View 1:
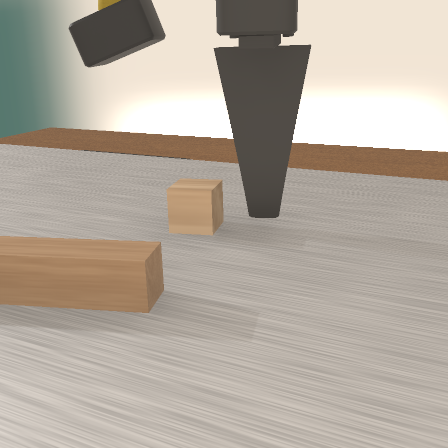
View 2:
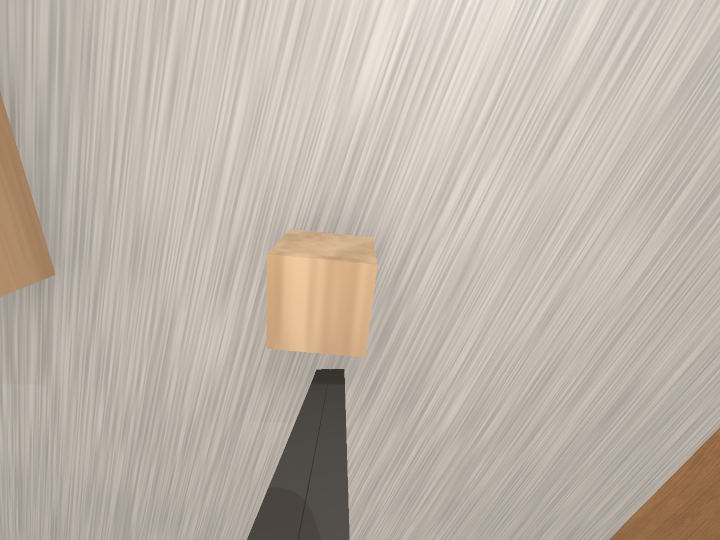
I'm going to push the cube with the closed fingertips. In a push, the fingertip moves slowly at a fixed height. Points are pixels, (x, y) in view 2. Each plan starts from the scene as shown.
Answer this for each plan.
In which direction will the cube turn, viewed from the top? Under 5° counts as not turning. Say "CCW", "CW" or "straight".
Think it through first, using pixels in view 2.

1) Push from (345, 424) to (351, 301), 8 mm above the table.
Center of mass: (324, 288)
Looking along the push, its line passes 8 mm right of the center of mass.
Pushing on the right turns it counterclockwise.
Answer: CCW

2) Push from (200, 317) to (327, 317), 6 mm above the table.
Center of mass: (324, 288)
Looking along the push, its line passes 12 mm right of the center of mass.
Pushing on the right turns it counterclockwise.
Answer: CCW
